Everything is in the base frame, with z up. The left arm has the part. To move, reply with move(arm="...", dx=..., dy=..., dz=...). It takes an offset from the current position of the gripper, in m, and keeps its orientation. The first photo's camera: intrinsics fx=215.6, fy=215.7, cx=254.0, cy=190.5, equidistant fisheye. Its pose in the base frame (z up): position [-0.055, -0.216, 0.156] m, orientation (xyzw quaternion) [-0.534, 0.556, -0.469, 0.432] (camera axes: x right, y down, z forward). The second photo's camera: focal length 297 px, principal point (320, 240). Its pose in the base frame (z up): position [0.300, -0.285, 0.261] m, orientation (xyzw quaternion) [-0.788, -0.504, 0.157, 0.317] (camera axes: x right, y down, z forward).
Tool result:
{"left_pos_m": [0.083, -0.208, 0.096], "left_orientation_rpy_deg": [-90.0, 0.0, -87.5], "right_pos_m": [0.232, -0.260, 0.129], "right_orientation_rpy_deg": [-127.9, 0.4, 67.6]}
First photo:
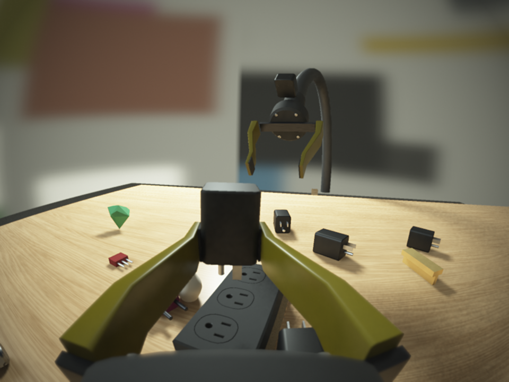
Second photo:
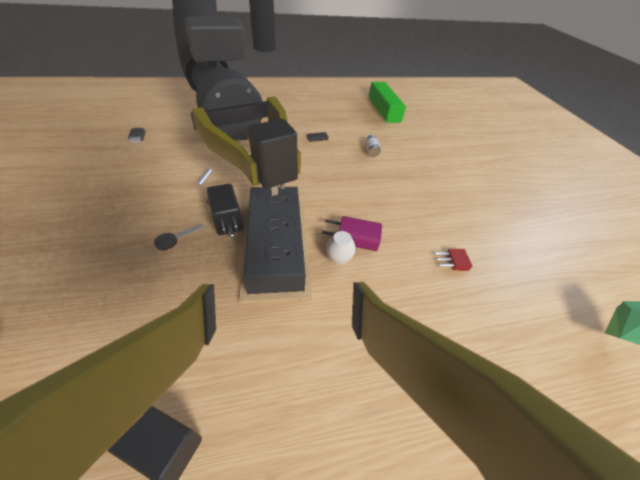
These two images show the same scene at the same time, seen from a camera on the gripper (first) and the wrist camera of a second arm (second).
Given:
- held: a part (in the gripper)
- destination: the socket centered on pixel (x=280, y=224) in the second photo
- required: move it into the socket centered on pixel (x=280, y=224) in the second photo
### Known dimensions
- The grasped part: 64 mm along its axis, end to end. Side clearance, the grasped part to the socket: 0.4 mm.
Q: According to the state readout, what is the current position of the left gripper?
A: [0.083, -0.208, 0.096]
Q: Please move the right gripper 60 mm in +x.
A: move(arm="right", dx=0.060, dy=0.000, dz=0.000)
